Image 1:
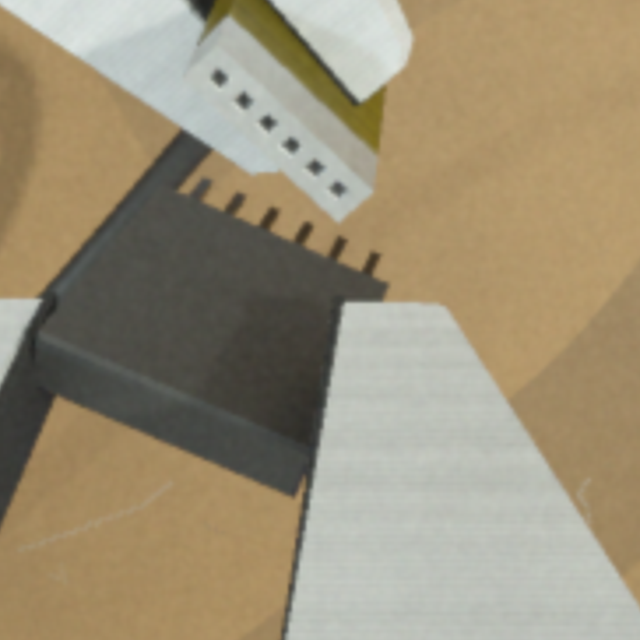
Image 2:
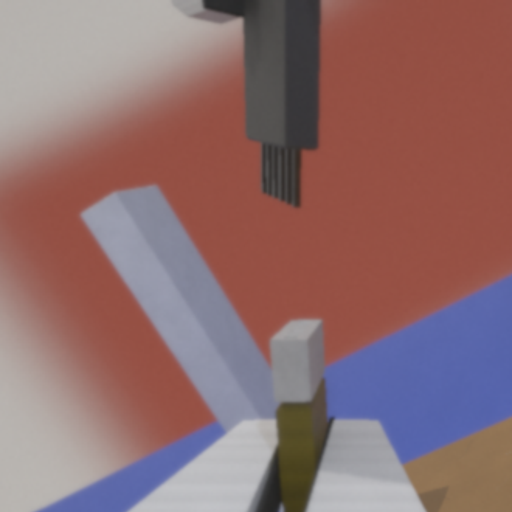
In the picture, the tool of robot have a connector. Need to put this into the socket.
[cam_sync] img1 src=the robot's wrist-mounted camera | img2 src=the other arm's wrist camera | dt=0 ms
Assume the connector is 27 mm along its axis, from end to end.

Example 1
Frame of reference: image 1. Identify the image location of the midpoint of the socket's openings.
(279, 135)
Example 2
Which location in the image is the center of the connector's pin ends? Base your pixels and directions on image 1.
(291, 219)
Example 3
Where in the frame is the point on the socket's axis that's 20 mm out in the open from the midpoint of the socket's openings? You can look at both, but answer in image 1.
(248, 251)
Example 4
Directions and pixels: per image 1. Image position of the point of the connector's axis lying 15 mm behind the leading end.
(230, 316)
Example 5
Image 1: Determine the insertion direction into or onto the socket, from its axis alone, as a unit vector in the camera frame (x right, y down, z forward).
[0.00, -0.48, 0.88]
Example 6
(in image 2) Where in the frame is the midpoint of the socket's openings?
(298, 328)
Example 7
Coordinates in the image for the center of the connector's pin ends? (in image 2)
(279, 199)
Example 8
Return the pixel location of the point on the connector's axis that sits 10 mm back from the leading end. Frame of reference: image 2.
(279, 103)
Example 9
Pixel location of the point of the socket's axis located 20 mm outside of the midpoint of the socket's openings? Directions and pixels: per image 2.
(286, 145)
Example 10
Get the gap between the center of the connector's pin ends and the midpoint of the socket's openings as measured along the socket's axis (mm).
14.5
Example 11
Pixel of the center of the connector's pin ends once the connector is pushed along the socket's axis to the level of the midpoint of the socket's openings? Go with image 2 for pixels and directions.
(288, 327)
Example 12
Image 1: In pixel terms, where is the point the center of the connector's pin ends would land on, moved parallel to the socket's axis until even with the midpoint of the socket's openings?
(308, 139)
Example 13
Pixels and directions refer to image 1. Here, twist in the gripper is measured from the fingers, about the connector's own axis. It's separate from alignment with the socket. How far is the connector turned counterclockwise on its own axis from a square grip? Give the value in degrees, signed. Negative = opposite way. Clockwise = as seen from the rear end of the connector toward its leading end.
-22
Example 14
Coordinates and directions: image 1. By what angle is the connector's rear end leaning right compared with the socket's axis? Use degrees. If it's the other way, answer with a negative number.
-9
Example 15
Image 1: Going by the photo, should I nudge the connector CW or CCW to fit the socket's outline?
Nudge it 25° CW.
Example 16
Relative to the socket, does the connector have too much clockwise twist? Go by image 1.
No.
